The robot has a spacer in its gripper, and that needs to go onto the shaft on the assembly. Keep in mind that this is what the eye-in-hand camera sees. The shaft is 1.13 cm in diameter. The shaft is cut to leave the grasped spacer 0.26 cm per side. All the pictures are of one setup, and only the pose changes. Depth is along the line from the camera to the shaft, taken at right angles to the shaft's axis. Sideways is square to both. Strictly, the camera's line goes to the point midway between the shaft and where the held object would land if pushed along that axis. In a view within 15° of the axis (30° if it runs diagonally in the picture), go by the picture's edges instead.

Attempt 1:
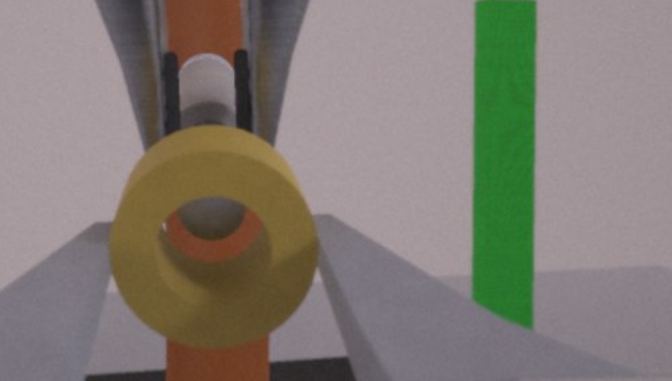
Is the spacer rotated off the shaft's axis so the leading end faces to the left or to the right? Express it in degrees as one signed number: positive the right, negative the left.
0

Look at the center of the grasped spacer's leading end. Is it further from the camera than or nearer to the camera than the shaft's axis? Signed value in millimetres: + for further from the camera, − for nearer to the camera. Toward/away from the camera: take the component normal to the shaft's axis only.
0.0

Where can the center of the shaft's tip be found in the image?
(211, 208)

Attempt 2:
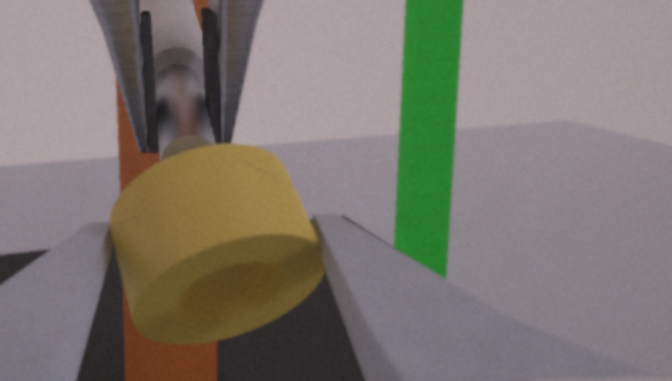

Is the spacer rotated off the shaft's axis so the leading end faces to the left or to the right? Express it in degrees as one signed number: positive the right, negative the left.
-8

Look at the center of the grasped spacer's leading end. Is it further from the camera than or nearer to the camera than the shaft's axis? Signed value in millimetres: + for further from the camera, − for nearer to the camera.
-4.3

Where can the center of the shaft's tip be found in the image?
(189, 162)

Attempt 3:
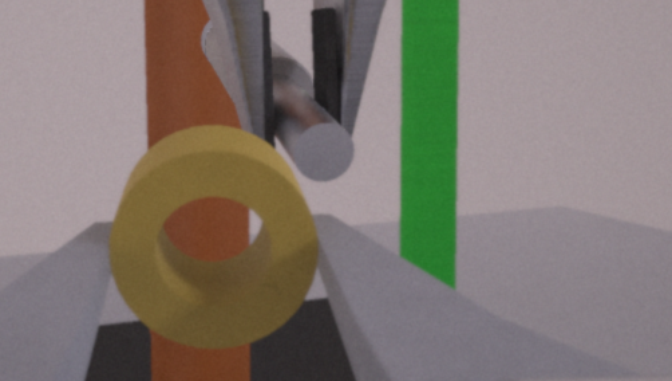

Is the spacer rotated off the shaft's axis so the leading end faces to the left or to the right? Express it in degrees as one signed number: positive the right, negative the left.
4

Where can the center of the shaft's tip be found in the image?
(324, 152)

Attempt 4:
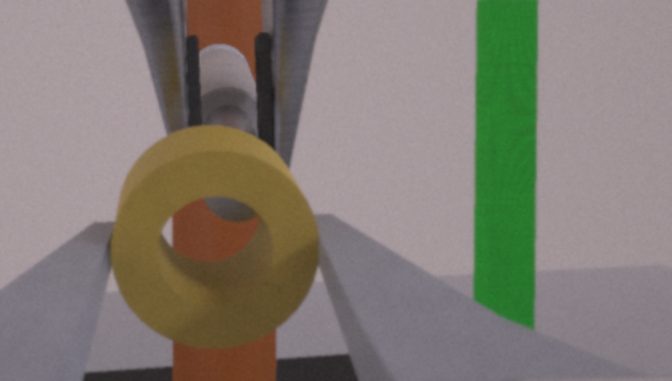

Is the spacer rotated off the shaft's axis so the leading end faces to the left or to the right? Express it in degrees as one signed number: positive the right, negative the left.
-3

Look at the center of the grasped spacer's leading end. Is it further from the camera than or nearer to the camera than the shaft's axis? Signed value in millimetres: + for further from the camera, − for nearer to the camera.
2.7

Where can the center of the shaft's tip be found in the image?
(237, 189)

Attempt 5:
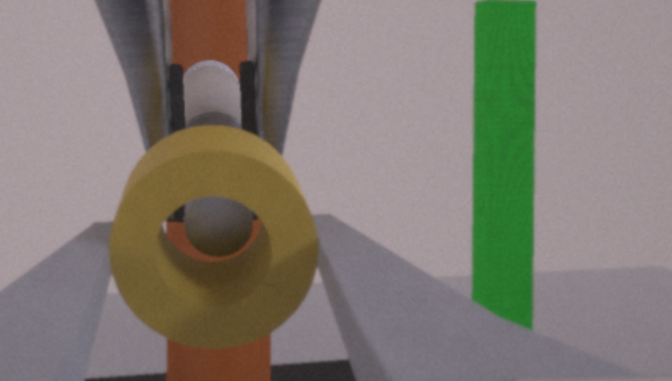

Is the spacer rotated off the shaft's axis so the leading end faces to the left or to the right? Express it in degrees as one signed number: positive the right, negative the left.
0

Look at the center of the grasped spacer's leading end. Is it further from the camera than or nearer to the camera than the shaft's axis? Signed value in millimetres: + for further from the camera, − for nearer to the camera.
-1.9

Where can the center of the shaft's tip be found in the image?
(218, 224)

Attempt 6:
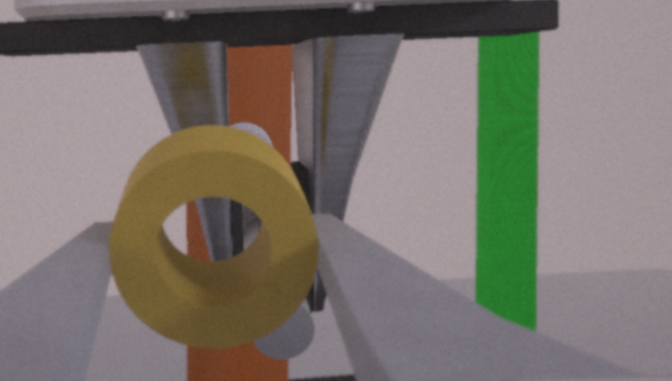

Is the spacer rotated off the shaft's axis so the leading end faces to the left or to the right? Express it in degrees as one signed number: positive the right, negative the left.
0

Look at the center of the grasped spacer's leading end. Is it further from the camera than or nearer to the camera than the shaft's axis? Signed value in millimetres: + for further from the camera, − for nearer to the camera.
-25.9

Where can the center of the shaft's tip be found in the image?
(282, 330)
